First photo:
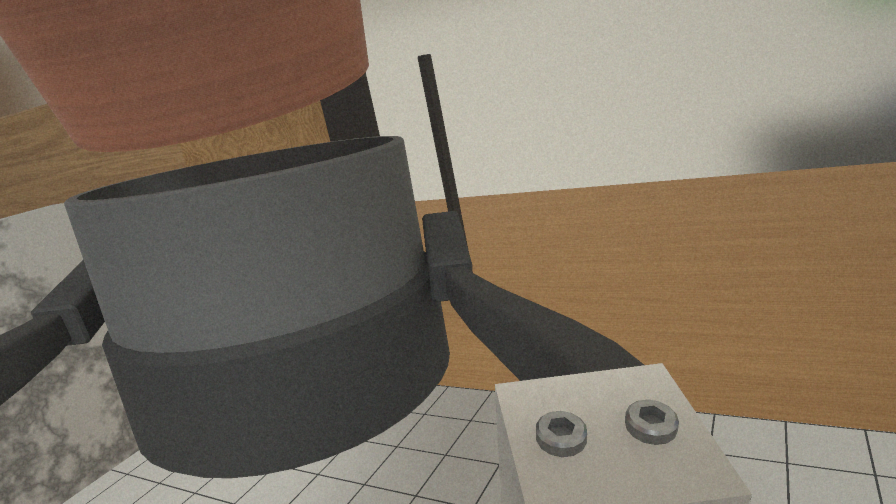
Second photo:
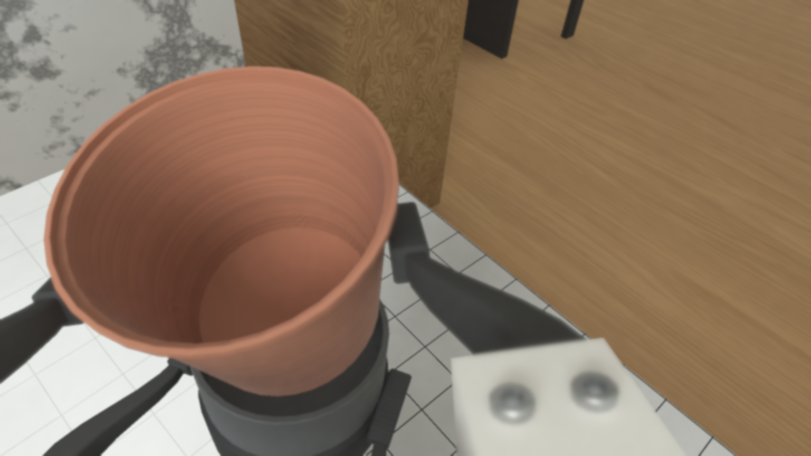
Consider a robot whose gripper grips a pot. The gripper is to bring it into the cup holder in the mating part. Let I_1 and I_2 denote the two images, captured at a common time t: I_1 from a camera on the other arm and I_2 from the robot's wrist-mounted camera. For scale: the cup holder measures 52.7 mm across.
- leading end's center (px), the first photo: (228, 94)
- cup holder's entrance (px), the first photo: (246, 163)
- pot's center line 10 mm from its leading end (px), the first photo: (206, 33)
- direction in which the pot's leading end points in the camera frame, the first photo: [0.18, 0.84, 0.51]
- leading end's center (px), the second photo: (288, 303)
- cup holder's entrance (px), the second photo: (291, 328)
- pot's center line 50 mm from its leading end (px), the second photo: (231, 197)
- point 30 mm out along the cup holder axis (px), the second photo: (284, 259)
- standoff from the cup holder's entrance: 12.0 mm
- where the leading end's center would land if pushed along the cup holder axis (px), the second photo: (291, 328)
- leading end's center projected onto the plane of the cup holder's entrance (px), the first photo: (246, 163)
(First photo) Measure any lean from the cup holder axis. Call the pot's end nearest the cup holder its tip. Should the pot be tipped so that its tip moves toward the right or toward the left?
Its tip should move toward the left.
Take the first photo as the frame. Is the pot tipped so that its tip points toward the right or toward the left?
Its tip points toward the right.
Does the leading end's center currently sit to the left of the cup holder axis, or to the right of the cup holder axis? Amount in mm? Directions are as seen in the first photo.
0.0 mm
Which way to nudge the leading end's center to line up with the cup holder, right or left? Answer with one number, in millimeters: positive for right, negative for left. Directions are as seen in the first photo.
0.0
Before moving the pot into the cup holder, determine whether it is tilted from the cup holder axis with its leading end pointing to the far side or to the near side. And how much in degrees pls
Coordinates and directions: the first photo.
far side, 14°
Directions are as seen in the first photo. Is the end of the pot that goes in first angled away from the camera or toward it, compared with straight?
away
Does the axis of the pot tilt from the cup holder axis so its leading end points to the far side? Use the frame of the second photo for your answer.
yes
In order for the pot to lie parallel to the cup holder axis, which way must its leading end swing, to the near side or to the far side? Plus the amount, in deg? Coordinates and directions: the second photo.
near side, 12°
